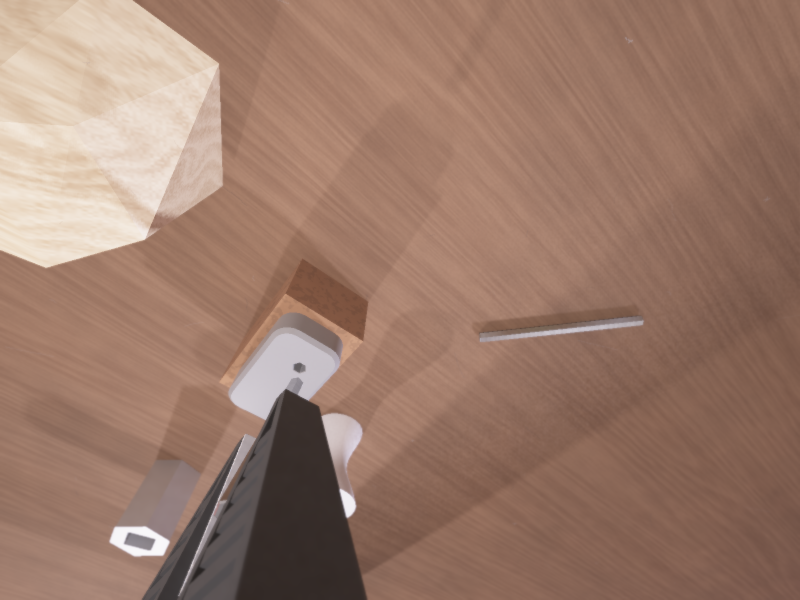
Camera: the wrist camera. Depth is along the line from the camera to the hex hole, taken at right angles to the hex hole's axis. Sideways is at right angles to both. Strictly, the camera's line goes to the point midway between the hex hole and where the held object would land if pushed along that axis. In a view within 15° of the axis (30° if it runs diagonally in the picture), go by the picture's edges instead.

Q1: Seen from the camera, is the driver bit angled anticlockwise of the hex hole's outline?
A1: No
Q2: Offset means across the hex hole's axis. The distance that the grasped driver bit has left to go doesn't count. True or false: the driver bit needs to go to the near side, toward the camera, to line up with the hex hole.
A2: False
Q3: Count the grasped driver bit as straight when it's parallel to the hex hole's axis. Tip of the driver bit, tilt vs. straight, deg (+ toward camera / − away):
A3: -26.9°
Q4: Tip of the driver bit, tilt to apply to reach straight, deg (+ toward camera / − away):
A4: 26.9°
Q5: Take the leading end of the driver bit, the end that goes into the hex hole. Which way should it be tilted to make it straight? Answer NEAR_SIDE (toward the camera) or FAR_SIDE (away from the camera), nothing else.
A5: NEAR_SIDE
